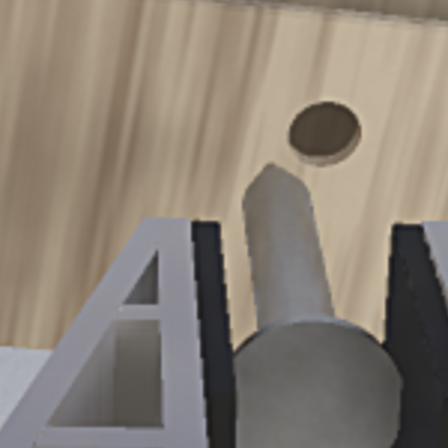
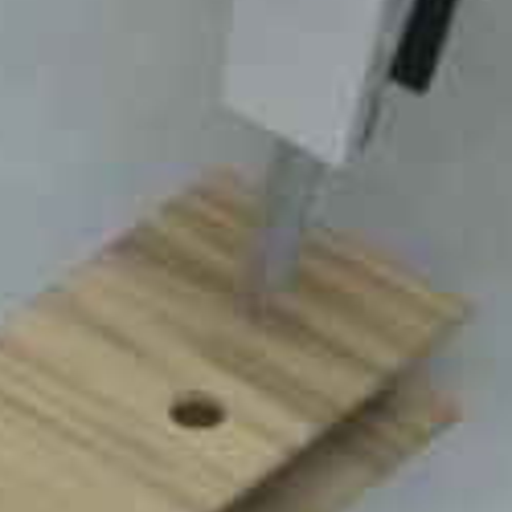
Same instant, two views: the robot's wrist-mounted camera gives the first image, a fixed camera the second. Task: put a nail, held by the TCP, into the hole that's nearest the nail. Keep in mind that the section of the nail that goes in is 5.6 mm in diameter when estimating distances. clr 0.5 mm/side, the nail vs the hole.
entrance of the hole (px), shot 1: [324, 134]
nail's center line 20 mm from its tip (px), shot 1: [286, 258]
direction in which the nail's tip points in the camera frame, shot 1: [0.06, -0.39, 0.92]
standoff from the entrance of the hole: 0.0098 m
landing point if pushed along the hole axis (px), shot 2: [242, 387]
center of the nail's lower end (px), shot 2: [248, 320]
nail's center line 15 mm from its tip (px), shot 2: [280, 218]
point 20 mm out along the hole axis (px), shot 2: [208, 271]
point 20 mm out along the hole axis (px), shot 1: [361, 248]
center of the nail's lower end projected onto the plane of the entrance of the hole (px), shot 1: [256, 114]
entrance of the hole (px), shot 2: [197, 410]
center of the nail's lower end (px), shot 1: [270, 167]
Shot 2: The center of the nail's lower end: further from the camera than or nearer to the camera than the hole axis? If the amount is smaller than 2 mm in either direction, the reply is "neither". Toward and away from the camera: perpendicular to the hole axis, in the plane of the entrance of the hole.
further
